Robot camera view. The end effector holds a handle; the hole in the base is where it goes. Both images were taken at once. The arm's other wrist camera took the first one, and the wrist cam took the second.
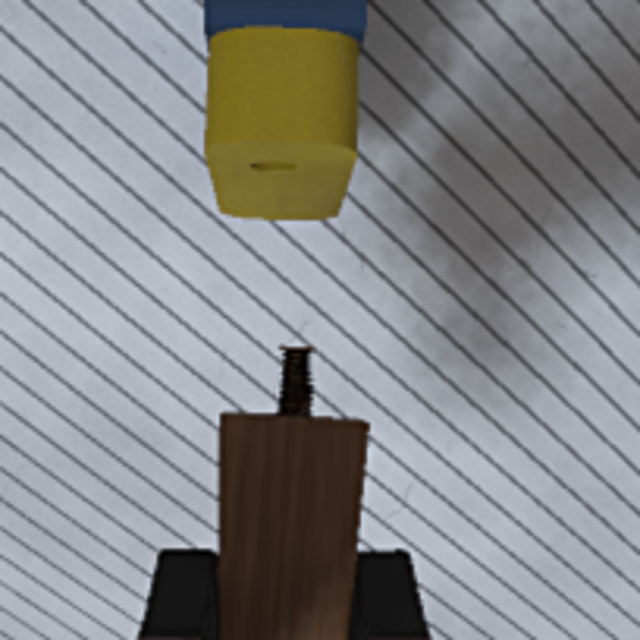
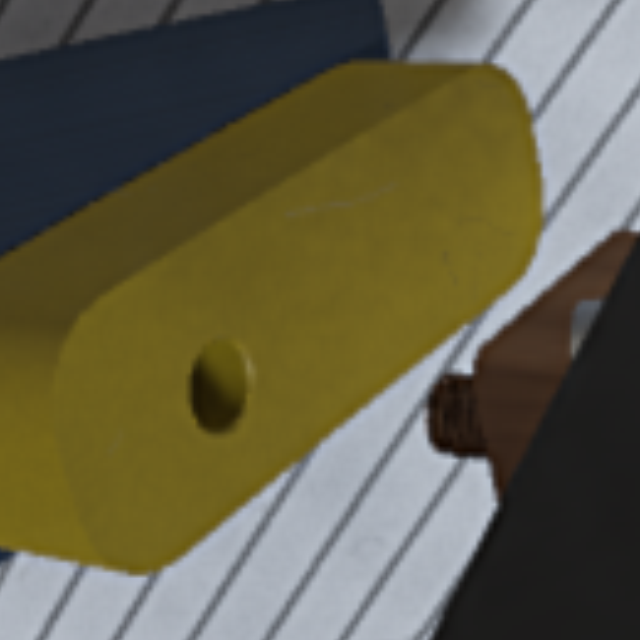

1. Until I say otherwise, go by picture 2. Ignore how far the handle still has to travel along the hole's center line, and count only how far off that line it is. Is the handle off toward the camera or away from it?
toward
